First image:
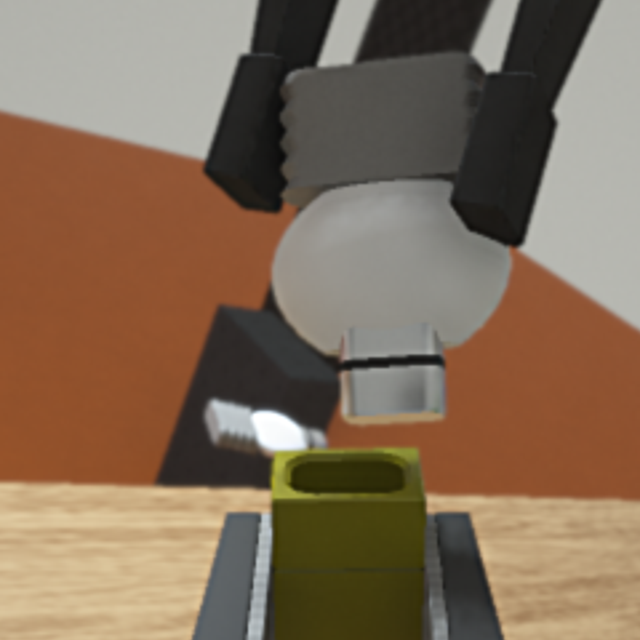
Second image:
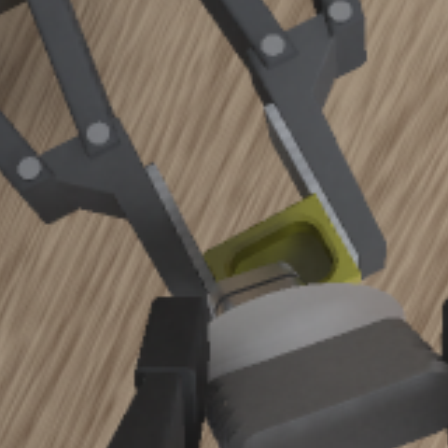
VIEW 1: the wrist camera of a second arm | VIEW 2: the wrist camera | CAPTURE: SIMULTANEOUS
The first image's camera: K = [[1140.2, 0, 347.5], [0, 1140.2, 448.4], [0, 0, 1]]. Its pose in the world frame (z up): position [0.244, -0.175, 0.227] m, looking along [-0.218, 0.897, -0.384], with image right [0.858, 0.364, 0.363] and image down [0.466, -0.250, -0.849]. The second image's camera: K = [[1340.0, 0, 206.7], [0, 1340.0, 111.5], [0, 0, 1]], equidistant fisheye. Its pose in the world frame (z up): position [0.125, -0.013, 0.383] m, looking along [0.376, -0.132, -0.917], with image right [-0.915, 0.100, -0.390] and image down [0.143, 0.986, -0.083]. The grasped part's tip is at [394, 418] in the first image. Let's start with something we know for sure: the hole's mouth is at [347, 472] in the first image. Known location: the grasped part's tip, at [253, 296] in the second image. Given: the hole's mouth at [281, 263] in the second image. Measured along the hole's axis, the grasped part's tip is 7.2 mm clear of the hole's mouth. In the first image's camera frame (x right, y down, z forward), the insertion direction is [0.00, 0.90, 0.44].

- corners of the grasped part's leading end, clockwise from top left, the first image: [341, 417], [440, 411], [446, 420], [352, 425]
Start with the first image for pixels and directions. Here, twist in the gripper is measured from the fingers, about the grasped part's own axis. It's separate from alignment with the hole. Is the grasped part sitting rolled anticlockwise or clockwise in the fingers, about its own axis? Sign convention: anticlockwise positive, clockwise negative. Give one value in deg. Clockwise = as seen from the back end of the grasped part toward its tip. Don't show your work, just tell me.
14
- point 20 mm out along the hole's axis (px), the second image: [277, 241]
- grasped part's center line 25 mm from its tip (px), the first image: [388, 263]
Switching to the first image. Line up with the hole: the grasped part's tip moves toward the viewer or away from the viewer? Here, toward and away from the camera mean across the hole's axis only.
toward
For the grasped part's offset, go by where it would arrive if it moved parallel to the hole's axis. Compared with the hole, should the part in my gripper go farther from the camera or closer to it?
It should go closer to the camera.
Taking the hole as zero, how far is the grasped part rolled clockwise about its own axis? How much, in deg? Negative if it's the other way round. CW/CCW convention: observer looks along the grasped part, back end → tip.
11
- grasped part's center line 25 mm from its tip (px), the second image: [290, 348]
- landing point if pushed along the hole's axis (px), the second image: [255, 303]
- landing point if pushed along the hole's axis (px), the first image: [394, 460]
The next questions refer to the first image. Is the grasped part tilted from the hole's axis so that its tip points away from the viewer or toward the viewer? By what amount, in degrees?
33° toward
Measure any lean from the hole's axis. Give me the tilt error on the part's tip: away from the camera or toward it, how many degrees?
Toward the camera, 33°
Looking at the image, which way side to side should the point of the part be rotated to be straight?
Left
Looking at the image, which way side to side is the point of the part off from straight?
Right
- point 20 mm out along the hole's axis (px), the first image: [347, 352]
